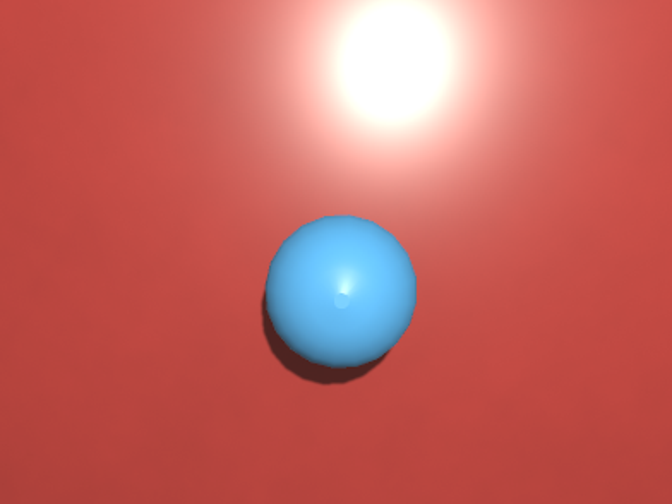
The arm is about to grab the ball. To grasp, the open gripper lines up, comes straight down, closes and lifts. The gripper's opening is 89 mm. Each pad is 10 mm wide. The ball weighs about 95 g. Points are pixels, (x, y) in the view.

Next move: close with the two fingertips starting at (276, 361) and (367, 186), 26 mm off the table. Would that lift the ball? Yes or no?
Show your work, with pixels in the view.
Way in: clear.
The fingers overlap it by 40 mm from their tips.
Width at the pads: 65 mm
Once gripped, the pads press on it about 10° from head-on.
Weight: about 95 g
Center of mass: (341, 292), 11 mm horizontally from the middle of where it's gripped
The pads can hold that.
Answer: Yes
